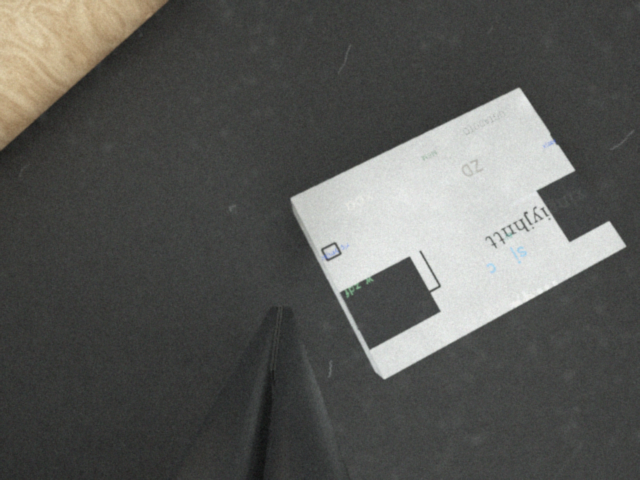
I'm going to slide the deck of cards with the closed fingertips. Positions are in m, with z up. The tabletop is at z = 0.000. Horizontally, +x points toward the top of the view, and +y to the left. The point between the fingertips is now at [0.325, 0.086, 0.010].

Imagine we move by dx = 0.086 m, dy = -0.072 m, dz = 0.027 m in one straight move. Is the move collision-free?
No.
